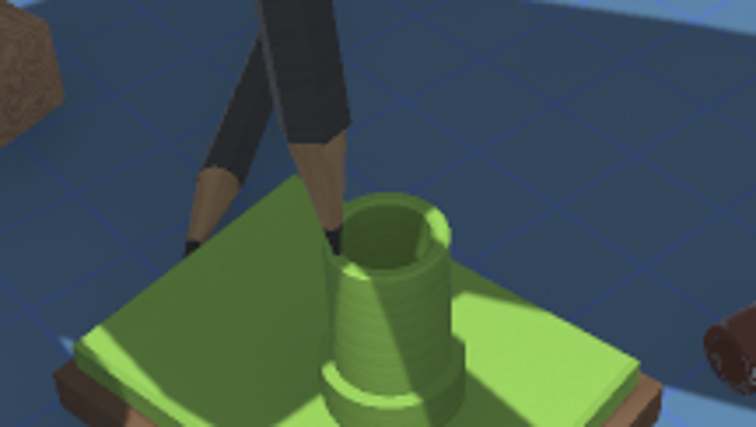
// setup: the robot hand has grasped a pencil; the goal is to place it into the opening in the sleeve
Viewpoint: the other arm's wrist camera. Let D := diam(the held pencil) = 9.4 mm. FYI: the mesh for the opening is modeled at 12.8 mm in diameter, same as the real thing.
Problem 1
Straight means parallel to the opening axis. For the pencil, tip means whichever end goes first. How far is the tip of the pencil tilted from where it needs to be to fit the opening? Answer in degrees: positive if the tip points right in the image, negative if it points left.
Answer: +3.8°

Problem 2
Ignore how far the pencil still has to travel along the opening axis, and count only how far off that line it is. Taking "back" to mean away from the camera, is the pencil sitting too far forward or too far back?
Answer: too far forward

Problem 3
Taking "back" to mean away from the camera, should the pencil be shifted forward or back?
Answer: back

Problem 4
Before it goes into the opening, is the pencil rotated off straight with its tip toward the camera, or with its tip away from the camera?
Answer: It's rotated with its tip toward the camera.

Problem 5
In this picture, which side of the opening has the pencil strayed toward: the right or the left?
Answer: It has strayed toward the left.

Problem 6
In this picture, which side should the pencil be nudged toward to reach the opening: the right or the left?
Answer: It should be nudged toward the right.

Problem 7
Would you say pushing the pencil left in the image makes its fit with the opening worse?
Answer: Yes
